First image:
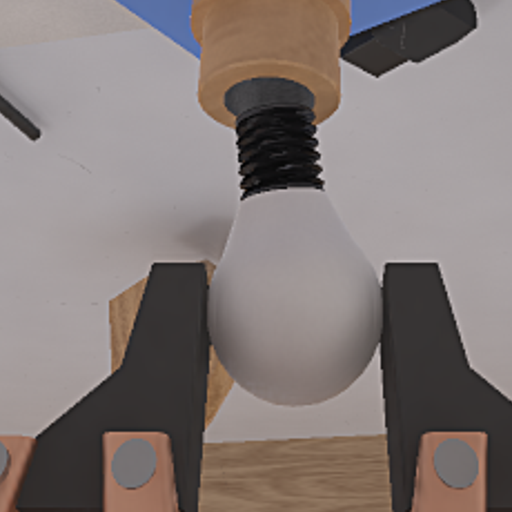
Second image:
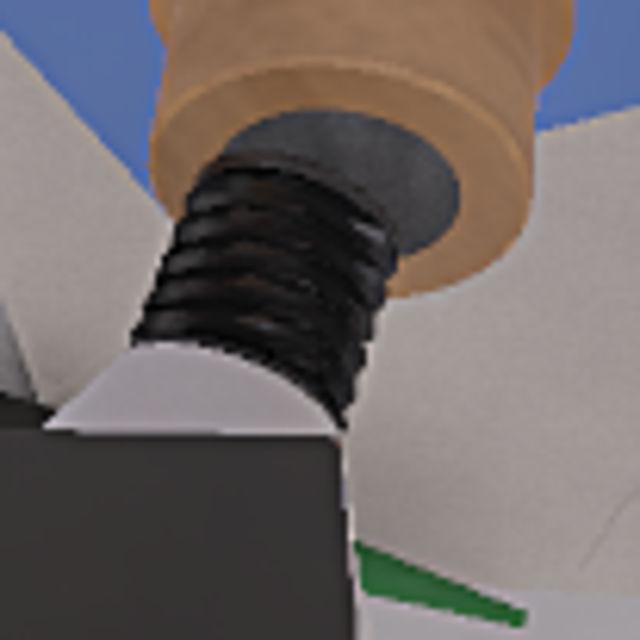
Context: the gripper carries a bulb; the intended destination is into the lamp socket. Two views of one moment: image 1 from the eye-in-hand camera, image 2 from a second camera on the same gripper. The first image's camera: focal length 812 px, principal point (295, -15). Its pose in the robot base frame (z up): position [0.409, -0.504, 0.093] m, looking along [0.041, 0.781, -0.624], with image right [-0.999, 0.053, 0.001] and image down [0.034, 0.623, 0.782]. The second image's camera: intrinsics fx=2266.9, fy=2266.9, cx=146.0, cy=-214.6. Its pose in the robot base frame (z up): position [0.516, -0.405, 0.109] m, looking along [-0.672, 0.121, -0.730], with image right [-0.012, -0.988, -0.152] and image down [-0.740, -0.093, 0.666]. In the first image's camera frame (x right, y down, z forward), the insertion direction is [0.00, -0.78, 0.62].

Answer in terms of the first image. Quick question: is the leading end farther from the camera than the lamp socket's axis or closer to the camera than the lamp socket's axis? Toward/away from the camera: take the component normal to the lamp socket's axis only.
Farther
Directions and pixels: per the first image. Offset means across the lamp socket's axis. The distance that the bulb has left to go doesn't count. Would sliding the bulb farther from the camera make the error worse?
Yes
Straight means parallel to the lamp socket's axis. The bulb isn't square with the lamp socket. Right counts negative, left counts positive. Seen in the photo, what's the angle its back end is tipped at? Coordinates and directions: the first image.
-7°
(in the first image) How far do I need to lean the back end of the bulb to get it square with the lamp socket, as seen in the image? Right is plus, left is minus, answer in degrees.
-7°
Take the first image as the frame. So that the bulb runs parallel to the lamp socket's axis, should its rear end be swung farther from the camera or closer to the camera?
Closer
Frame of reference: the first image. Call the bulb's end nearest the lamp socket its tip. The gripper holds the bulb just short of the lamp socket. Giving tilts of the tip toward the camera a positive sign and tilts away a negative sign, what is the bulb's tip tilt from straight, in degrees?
+11°
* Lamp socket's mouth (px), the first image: (269, 101)
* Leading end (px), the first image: (274, 116)
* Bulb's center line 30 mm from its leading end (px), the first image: (298, 341)
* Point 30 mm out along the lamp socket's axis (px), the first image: (264, 318)
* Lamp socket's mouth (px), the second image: (336, 189)
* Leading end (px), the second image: (298, 213)
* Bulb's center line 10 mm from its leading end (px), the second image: (238, 375)
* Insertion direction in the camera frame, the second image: [0.15, -0.67, 0.73]
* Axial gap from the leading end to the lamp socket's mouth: 1.4 mm
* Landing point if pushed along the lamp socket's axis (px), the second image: (300, 192)
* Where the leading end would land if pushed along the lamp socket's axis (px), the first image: (274, 107)
